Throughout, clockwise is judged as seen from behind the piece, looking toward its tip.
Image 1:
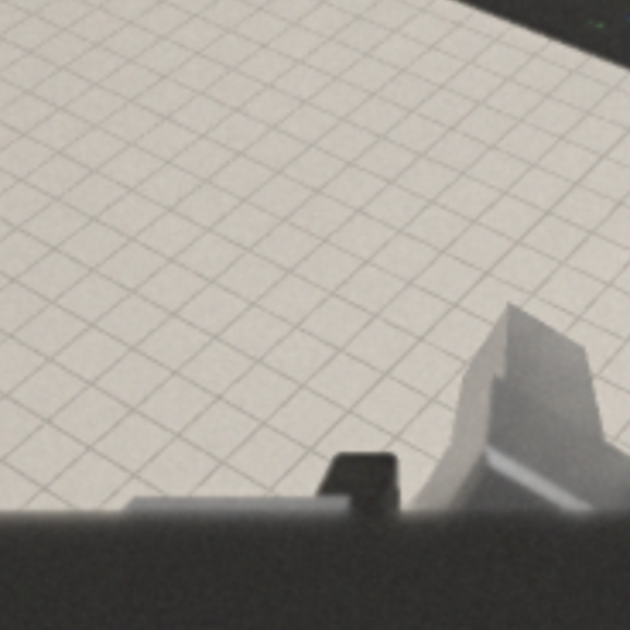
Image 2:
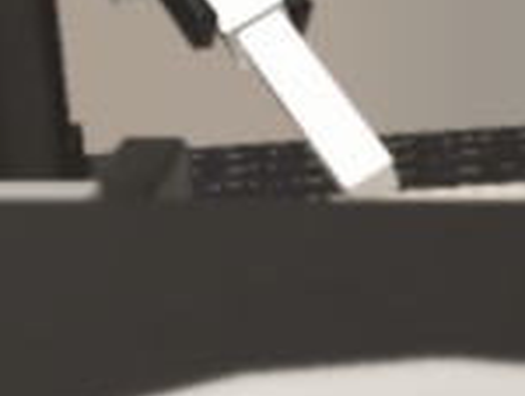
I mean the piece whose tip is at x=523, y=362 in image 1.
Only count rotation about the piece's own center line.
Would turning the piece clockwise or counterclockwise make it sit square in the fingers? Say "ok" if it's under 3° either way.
counterclockwise
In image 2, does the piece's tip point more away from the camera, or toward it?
toward
